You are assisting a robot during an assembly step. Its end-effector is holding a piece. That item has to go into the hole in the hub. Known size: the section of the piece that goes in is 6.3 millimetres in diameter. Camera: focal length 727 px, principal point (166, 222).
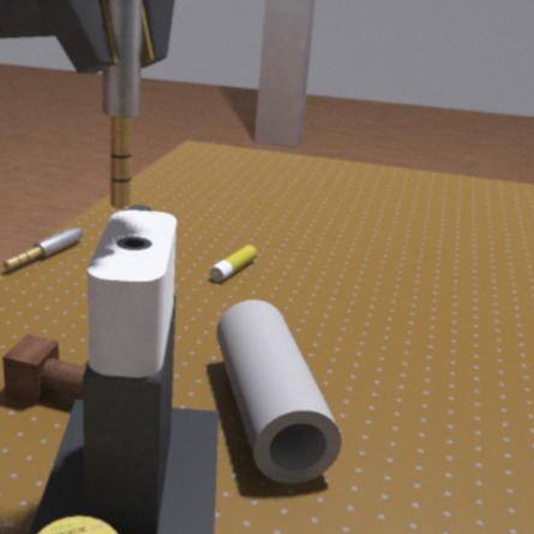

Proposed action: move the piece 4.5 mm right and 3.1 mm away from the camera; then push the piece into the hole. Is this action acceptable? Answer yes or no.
Yes. It's already straight, so go ahead.
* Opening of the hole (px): (134, 243)
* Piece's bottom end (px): (120, 206)
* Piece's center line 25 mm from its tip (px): (121, 128)
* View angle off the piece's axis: 70°
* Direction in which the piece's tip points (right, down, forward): [-0.03, 0.93, 0.37]
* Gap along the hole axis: 13.8 mm
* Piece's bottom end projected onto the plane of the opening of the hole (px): (120, 247)
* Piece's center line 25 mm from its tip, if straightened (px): (121, 128)
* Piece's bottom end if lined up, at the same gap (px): (134, 203)
